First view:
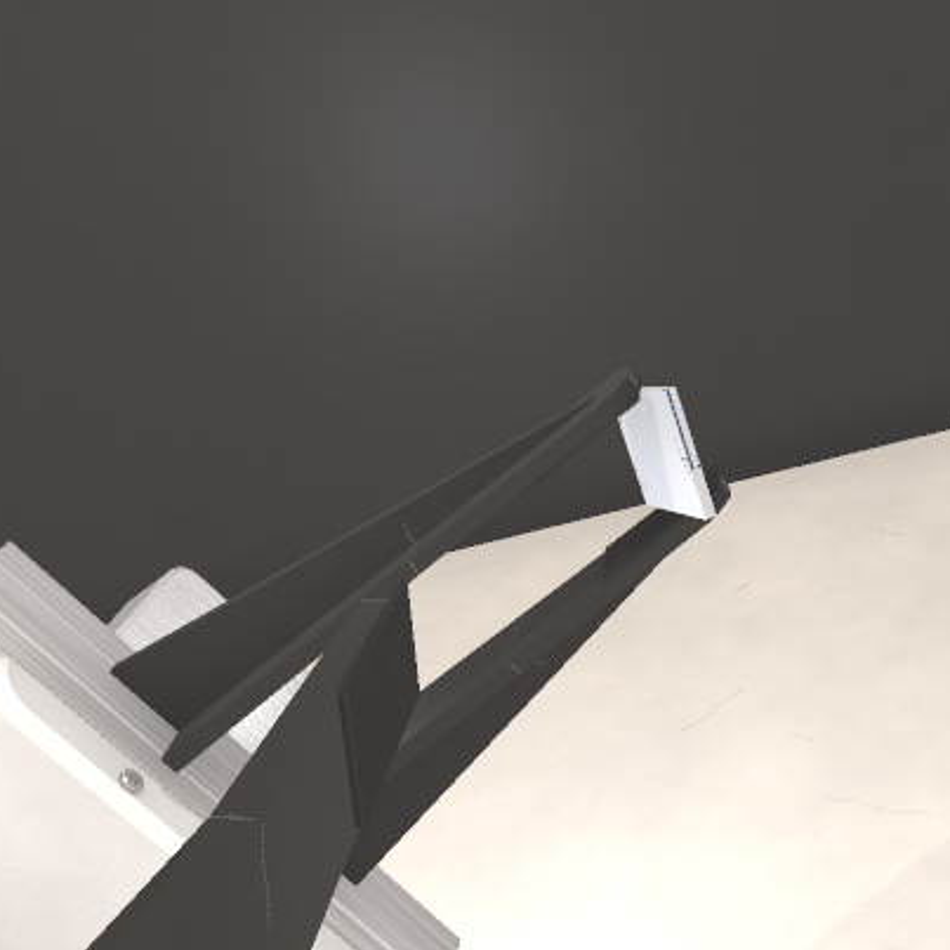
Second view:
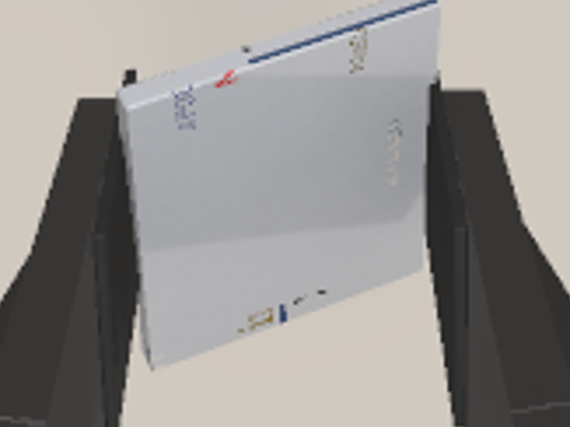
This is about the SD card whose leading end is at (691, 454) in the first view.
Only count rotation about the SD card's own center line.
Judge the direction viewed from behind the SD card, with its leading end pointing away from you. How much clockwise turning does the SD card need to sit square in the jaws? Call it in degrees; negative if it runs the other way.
23
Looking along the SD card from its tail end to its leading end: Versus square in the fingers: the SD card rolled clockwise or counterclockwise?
Counterclockwise
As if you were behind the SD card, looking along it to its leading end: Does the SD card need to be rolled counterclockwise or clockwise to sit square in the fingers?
Clockwise
